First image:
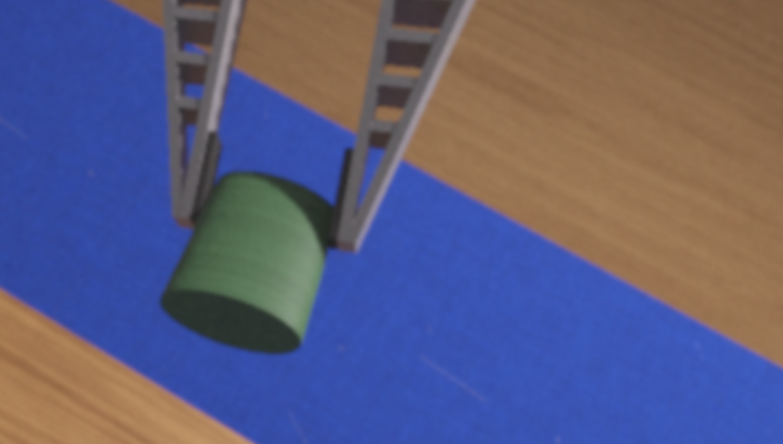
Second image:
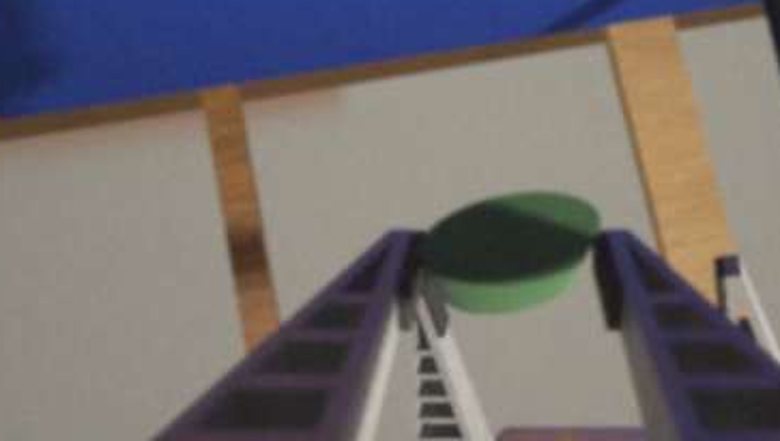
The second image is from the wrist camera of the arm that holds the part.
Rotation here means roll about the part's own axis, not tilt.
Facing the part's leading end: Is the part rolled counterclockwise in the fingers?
No
